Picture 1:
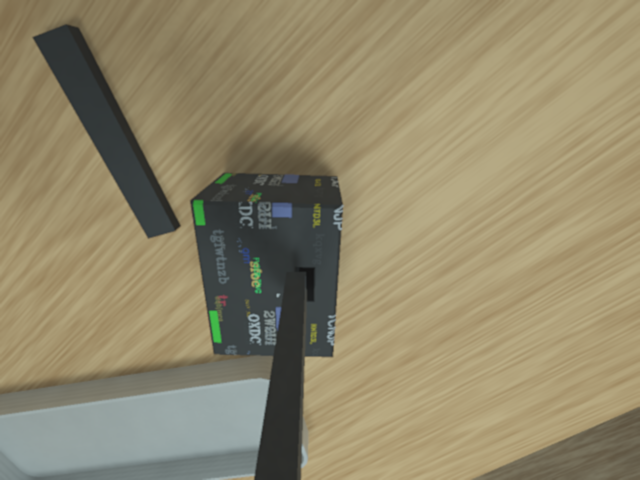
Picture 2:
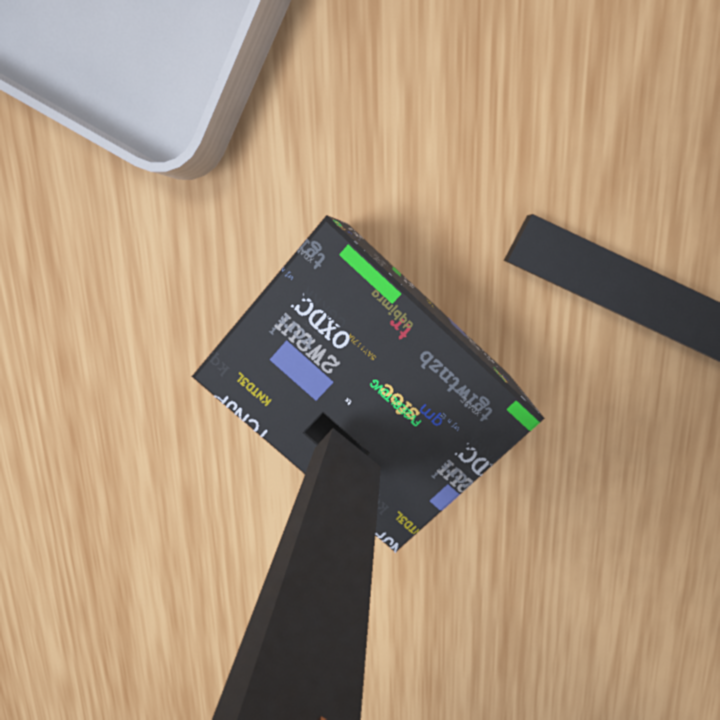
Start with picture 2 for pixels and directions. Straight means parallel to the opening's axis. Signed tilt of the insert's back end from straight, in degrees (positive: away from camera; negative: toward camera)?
+2°
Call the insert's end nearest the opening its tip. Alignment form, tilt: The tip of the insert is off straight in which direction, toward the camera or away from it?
The tip is off straight by 2° toward the camera.
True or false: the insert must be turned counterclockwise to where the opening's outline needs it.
False
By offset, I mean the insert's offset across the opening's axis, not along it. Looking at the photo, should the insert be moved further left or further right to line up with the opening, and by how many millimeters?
Further left, 4 mm
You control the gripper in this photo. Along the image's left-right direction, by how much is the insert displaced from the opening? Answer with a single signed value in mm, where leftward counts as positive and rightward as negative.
-4 mm
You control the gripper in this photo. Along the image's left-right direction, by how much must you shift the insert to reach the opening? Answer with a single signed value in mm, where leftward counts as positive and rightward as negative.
+4 mm
